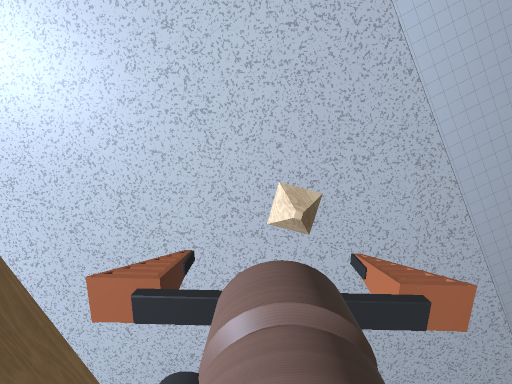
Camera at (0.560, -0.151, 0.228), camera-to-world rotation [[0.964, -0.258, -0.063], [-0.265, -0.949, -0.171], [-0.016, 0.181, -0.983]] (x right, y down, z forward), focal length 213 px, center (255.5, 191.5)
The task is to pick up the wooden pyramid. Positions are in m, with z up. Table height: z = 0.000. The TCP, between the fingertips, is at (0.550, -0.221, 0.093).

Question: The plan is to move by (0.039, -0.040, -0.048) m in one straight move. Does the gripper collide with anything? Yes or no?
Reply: No
